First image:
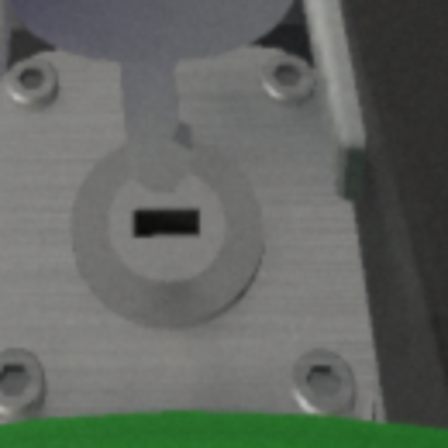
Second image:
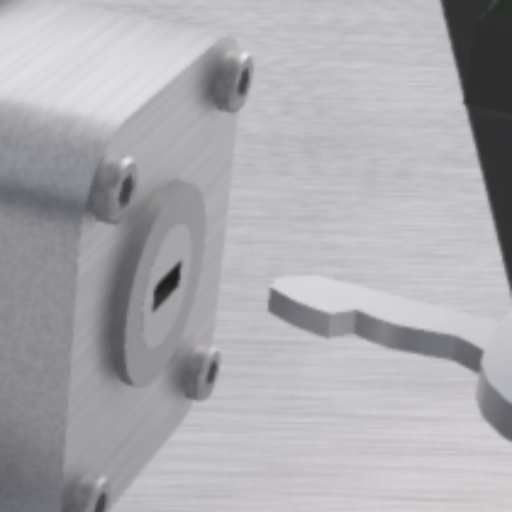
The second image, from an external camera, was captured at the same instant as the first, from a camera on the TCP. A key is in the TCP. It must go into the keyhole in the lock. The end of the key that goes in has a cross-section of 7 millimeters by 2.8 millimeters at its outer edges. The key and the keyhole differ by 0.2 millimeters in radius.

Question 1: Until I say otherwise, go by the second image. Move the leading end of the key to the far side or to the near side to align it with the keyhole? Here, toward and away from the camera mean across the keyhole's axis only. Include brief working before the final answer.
The second image: tip at [272, 294], keyhole at [166, 286]
The first image: tip at [162, 180], keyhole at [166, 223]
Let g be the gap along the axis, d the offset away from the second image's camera, and s the offset downward in the second image
s ≈ -1.8 mm
In the second image it looks 10.3 mm out along the axis: 0.95 g + 0.3 d = 10.3
In the first image it looks -0.1 mm across the axis (right is positive): -0.86 d + 0.51 s = -0.1
Solving: g = 11.1 mm, d = -1.0 mm
So: Far side
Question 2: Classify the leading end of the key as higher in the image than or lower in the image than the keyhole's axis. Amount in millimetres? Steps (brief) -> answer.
Tip at [272, 294], keyhole at [166, 286]
Gap along the axis ≈ 11.1 mm
Pushed straight in, it lands at [168, 268]
Its miss has a component of 17.9 px toward the top of the picture
Scale that way ≈ 9.92 px/mm
Offset = 17.9 / 9.92 = 1.8 mm
So: 1.8 mm higher
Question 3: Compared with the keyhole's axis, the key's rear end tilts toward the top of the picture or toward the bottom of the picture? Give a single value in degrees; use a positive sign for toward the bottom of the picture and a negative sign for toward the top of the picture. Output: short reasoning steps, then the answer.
Tip at [272, 294]
20 mm back along its center line: [468, 345]
If it were straight, that would be at [469, 344]
The difference has a component of 1.0 px toward the bottom of the picture
At about 10.48 px/mm, that's 1.0 / 10.48 = 0.1 mm
Its rear end leans asin(0.1 / 20) = 0° that way
So: 0
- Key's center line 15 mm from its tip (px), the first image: [157, 90]
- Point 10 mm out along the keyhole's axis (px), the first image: [162, 168]
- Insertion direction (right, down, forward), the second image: [-0.90, -0.26, 0.34]
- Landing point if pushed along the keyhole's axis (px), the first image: [167, 241]
